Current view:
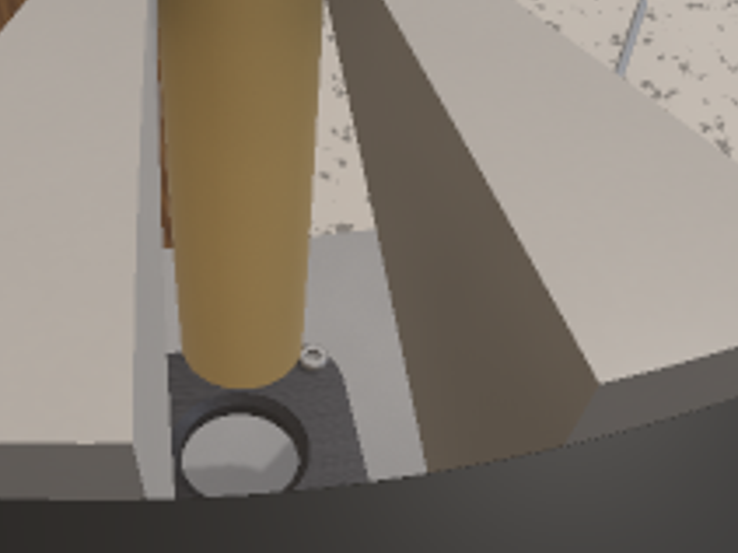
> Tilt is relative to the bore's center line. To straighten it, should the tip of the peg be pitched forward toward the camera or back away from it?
The tip should be pitched back away from the camera.

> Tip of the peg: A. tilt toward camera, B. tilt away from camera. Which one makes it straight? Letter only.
B

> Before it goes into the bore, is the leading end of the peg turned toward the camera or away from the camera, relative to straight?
toward

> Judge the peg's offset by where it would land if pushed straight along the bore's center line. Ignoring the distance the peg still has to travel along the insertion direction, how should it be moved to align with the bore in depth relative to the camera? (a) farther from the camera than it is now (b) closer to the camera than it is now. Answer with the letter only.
b

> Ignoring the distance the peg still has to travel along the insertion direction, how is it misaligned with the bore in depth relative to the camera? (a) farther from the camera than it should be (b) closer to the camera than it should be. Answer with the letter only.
a

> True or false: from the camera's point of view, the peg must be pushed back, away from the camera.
False
